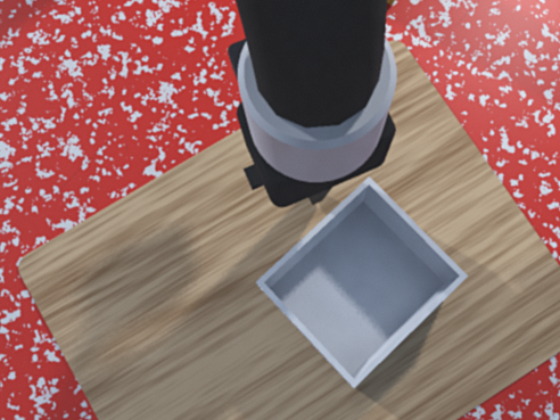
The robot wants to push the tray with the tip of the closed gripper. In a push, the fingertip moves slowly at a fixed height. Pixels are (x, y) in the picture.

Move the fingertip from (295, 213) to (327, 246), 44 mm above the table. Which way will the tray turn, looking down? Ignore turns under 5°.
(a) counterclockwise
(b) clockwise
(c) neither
c
